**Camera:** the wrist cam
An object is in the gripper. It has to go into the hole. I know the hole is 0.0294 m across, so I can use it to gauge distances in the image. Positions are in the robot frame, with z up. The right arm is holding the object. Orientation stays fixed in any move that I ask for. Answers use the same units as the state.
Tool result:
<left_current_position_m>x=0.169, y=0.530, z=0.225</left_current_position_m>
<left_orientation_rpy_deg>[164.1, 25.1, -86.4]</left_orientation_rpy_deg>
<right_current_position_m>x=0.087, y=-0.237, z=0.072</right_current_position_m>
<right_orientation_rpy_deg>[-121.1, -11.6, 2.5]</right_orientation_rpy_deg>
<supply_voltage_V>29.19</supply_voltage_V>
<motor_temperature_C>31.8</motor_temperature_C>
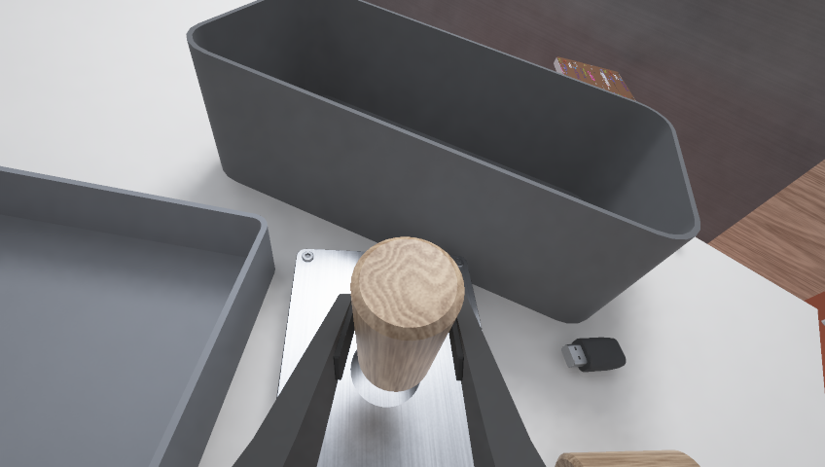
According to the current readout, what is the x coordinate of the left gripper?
0.169 m

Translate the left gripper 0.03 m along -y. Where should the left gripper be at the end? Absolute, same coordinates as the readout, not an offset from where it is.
x=0.169, y=0.500, z=0.225
